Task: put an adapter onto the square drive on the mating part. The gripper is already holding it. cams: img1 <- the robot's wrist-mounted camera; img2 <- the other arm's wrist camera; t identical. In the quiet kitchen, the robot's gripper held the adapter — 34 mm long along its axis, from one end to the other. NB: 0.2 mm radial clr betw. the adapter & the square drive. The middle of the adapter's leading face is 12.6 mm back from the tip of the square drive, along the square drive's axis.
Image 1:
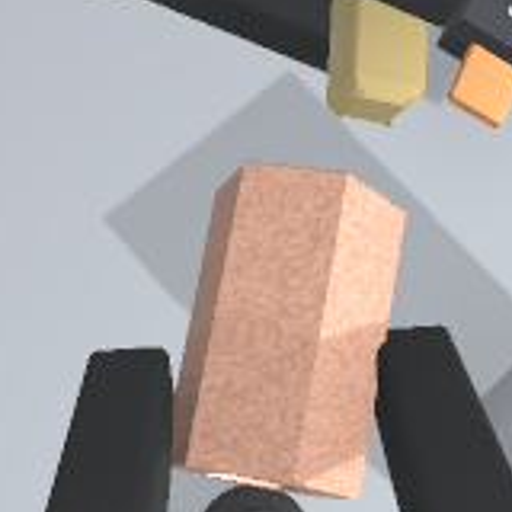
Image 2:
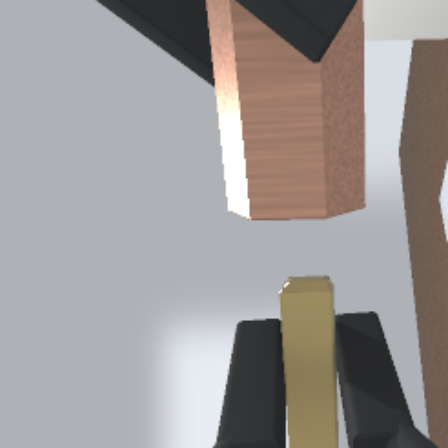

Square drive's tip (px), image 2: [307, 278]
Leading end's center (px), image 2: [296, 209]
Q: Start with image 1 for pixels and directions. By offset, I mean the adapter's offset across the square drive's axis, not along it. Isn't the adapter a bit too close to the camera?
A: Yes
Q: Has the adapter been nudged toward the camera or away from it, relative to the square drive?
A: Toward it
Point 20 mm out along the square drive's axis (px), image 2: [301, 165]
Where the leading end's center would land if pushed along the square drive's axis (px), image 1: [315, 97]
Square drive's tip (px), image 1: [373, 111]
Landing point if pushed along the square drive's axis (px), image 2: [300, 285]
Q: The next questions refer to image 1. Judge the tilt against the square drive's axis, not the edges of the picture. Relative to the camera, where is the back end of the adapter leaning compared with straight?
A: Toward the camera
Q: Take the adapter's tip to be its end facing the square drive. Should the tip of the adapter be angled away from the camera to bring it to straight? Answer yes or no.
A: no
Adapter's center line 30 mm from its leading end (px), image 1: [263, 451]
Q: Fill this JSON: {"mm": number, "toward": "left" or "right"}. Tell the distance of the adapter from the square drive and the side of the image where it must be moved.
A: {"mm": 7.1, "toward": "right"}
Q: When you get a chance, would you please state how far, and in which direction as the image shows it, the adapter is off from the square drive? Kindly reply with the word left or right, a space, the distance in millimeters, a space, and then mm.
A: left 7.1 mm
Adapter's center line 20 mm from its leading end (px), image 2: [288, 74]
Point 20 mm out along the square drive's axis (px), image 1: [365, 271]
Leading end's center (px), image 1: [309, 200]
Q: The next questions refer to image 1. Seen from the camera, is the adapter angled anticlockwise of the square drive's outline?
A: No
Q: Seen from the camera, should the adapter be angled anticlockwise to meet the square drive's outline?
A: Yes
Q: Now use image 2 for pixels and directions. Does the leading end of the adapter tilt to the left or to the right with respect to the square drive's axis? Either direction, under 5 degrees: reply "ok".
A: ok
